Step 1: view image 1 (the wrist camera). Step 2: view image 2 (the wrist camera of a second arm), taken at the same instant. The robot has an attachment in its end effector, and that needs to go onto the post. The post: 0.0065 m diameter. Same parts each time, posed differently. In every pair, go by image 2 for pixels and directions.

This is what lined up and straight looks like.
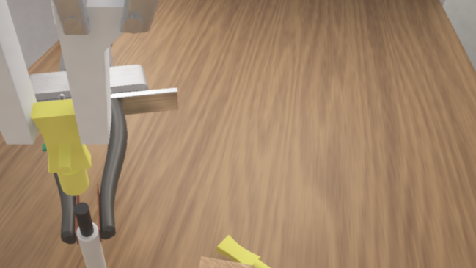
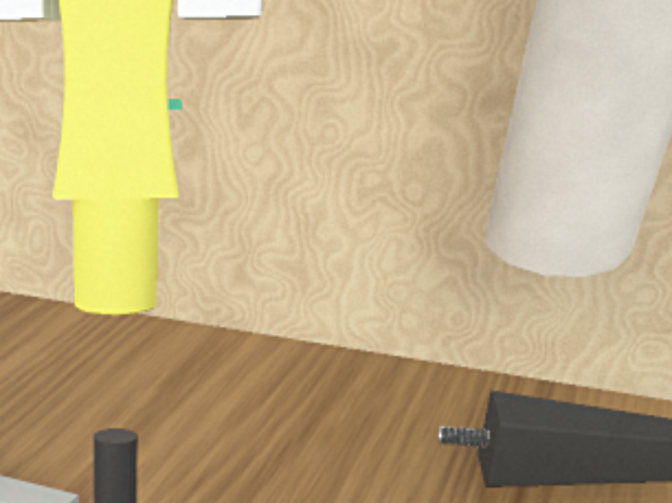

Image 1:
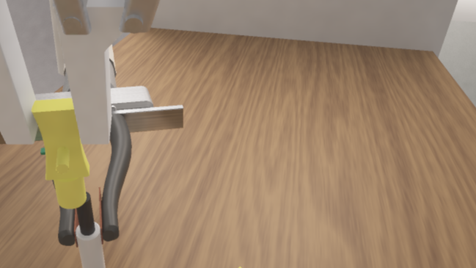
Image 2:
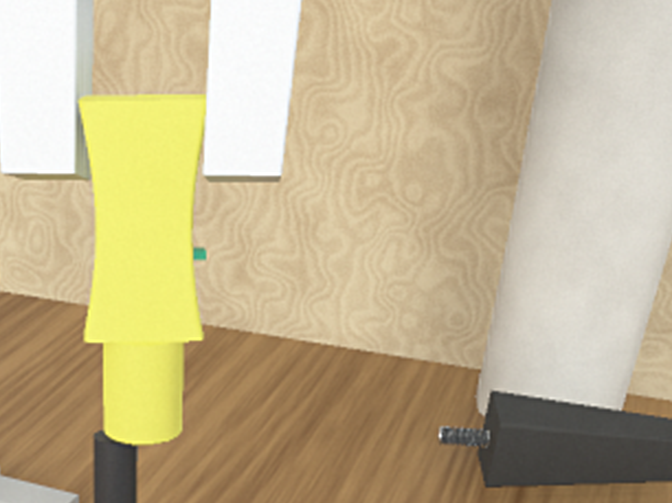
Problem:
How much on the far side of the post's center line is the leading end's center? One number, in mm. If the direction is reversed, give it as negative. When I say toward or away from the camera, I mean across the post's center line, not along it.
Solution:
+1

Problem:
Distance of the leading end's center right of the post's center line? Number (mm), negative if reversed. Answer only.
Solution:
+4

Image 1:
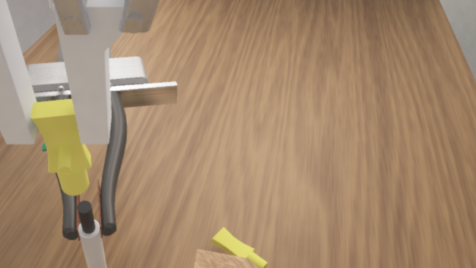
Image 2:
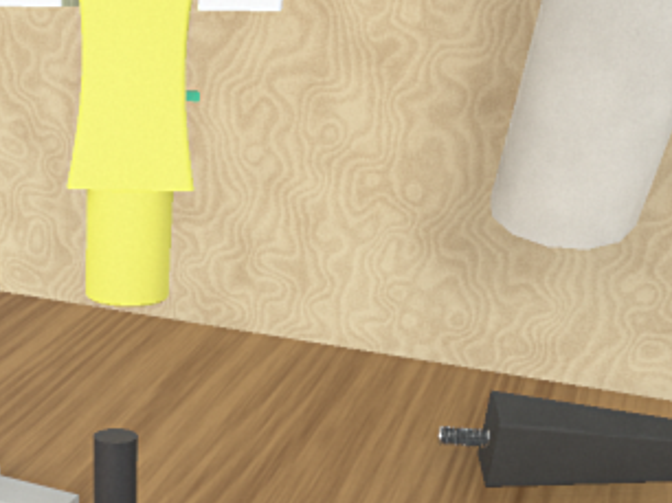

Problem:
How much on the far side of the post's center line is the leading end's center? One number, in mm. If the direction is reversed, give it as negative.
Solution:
0

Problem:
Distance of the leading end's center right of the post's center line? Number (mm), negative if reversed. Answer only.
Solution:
+2
